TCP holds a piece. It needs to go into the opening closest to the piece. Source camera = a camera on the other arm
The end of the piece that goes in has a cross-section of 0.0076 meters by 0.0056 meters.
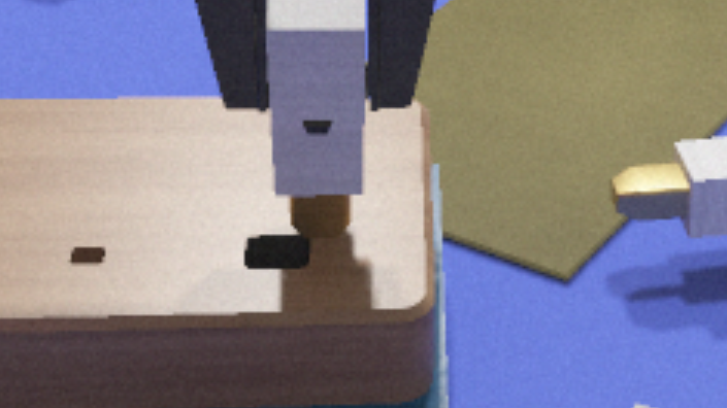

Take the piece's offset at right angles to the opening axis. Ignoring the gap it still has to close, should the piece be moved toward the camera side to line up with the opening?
Yes
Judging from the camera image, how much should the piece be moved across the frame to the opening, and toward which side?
6 mm toward the left
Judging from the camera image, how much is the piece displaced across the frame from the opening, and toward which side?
6 mm toward the right
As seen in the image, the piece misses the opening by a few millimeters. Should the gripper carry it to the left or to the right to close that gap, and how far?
To the left, 6 mm
